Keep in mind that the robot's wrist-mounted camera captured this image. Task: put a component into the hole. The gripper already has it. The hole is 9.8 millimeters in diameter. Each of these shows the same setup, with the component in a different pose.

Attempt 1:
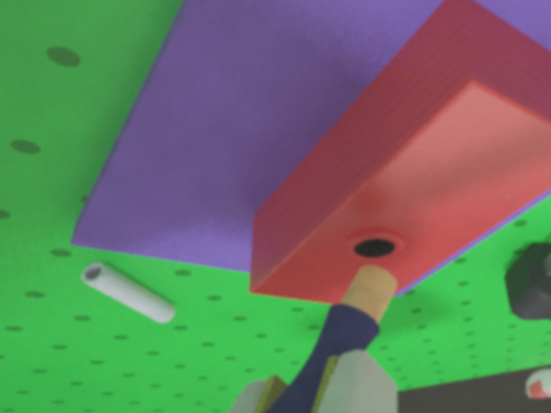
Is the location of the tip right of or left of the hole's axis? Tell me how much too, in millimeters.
Right, 0.5 mm

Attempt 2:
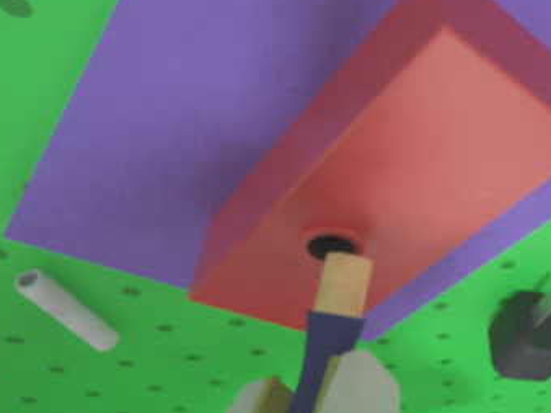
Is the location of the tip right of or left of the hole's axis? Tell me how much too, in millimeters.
Right, 4.0 mm

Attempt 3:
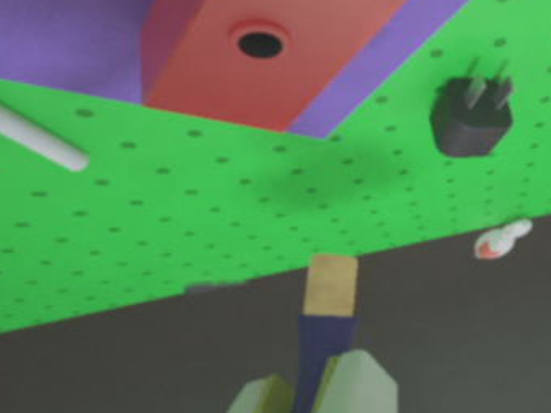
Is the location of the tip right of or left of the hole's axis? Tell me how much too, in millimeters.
Right, 9.2 mm

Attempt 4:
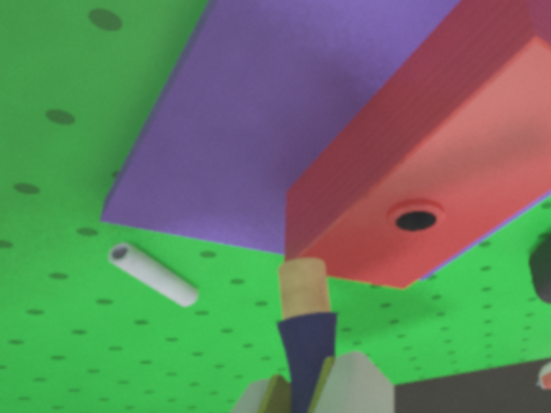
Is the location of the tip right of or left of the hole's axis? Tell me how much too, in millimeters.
Left, 25.0 mm

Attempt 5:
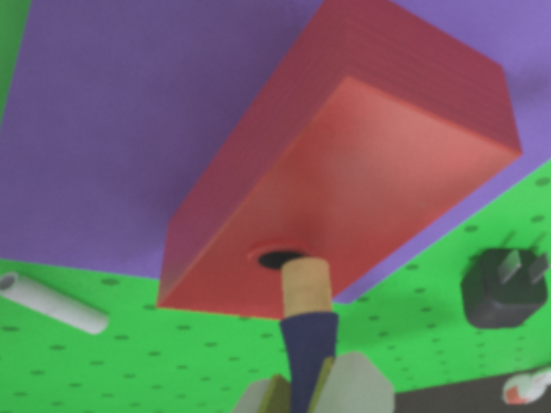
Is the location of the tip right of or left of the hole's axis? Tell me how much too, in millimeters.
Right, 4.7 mm
